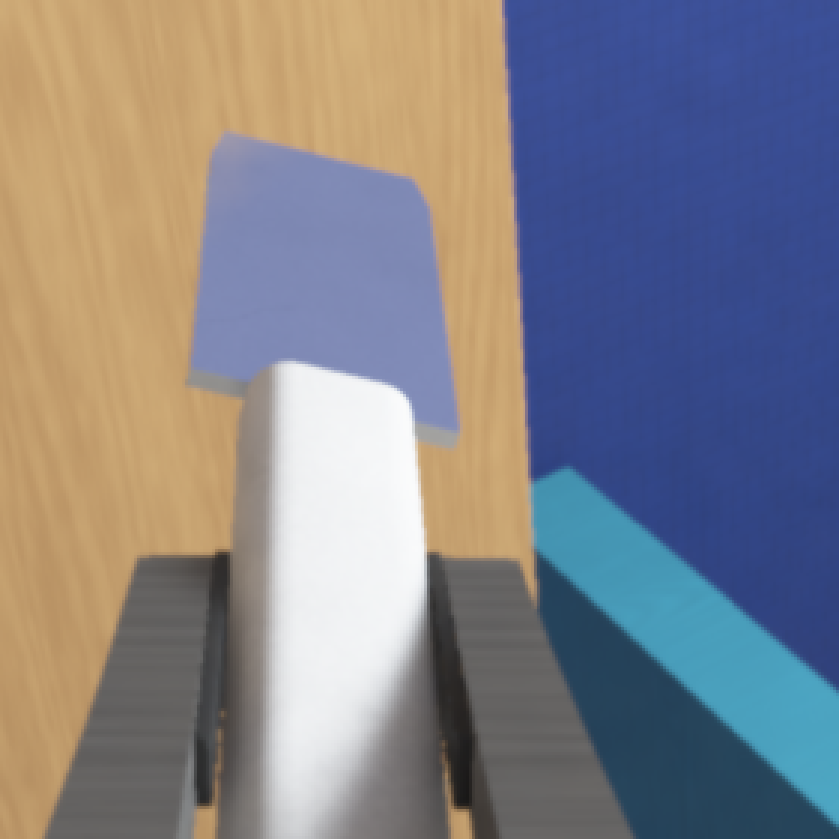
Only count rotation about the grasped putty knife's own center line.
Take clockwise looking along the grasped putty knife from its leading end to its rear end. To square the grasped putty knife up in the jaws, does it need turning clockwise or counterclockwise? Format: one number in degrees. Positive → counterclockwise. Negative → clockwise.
-15
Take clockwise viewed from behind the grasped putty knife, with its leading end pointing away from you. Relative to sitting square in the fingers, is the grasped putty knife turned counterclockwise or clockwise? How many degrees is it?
Clockwise, 15 deg
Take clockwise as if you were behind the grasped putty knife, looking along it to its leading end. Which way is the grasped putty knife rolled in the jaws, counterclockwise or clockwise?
Clockwise
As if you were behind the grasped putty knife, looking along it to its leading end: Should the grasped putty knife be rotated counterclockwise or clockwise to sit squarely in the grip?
Counterclockwise
